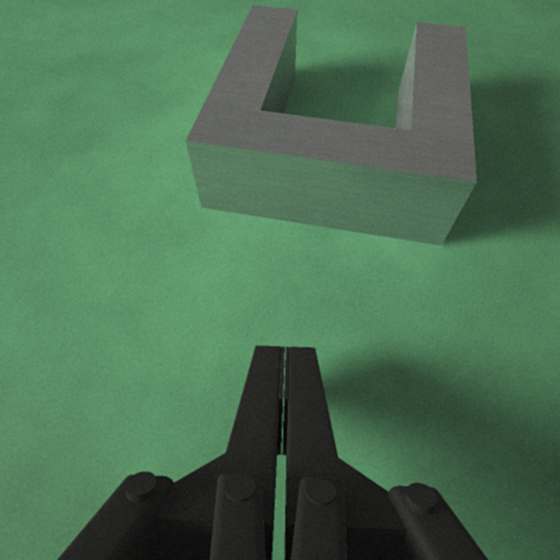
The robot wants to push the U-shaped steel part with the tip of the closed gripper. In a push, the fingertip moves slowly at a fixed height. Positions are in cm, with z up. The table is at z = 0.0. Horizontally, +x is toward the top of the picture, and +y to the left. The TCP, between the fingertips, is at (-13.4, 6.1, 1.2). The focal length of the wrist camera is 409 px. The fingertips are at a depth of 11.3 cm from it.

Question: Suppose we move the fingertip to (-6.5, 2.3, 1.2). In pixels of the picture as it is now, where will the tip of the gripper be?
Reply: (388, 189)

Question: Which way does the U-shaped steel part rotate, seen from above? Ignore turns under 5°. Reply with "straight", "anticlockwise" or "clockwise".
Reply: anticlockwise
